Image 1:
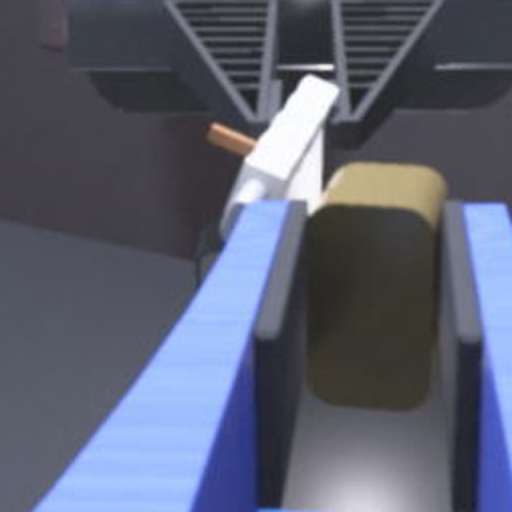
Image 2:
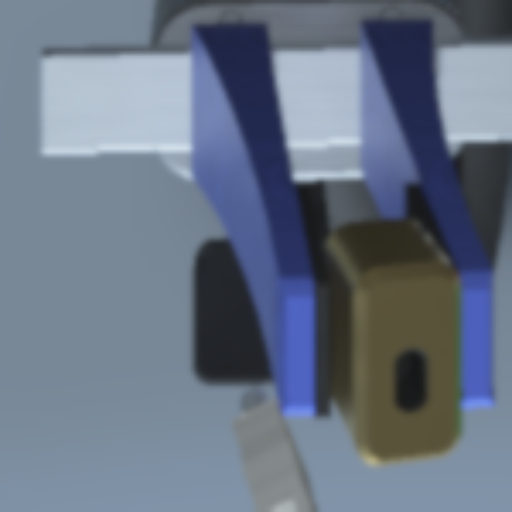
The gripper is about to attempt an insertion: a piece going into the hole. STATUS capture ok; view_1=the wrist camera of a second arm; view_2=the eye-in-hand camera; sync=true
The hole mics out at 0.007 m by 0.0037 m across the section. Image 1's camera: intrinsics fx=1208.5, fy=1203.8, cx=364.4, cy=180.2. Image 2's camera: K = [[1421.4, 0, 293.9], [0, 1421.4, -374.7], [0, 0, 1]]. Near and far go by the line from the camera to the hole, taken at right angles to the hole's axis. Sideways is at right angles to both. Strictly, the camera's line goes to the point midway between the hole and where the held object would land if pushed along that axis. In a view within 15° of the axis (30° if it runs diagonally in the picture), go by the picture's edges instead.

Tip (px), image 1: (238, 223)
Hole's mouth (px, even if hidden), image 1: (389, 244)
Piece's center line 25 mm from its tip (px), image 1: (279, 159)
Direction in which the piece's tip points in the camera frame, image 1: [-0.14, 0.34, -0.93]
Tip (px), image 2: (259, 413)
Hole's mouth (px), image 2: (411, 380)
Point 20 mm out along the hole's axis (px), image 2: (464, 469)
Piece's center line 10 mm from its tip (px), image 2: (274, 463)
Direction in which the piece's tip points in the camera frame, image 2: [-0.19, 0.00, 0.98]
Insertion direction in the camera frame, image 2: [-0.21, 0.04, 0.98]
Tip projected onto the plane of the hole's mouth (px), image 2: (255, 401)
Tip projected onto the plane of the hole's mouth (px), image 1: (232, 231)
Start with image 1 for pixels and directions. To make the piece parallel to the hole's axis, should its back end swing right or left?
Right
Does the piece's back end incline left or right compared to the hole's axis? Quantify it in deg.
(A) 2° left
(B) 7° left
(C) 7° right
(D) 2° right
A
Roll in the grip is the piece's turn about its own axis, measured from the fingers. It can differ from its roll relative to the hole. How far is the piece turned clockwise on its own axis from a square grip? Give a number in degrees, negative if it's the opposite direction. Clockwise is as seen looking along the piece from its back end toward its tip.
-22
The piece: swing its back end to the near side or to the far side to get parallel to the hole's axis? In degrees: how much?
1° to the far side
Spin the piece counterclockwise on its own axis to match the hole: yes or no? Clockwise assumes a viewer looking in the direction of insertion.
No
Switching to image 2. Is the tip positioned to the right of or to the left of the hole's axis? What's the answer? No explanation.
Left
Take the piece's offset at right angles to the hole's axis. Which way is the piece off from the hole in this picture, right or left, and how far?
Left, 17.8 mm
